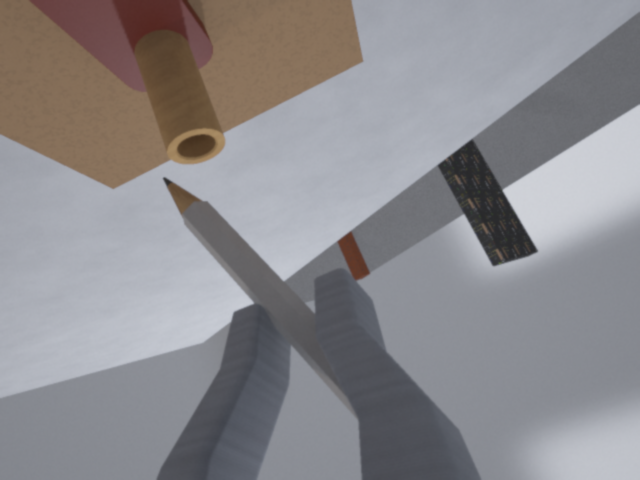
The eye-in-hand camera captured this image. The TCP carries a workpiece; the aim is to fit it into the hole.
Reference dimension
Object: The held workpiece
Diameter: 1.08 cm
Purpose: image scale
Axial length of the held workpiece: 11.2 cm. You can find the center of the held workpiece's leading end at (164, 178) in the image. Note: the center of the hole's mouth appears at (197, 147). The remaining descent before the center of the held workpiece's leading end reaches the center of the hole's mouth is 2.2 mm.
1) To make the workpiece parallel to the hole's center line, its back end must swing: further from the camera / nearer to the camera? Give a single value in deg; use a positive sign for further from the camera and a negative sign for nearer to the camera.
13

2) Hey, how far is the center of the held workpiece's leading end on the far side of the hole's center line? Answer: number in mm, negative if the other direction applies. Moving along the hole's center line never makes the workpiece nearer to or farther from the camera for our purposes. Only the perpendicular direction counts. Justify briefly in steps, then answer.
Leading end at (164, 178), hole at (197, 147)
Gap along the axis ≈ 2.2 mm
Pushed straight in, it lands at (162, 172)
Its miss has a component of 15.4 px further from the camera
Scale that way ≈ 1.64 px/mm
Offset = 15.4 / 1.64 = 9.4 mm
So: 9.4

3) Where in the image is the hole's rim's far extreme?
(199, 157)

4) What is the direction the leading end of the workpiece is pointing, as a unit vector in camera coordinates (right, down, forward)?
[-0.67, -0.63, 0.39]

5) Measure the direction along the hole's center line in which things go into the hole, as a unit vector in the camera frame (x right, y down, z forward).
[-0.38, -0.88, 0.29]

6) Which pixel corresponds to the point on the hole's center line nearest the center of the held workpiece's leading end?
(199, 153)

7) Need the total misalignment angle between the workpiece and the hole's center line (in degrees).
23
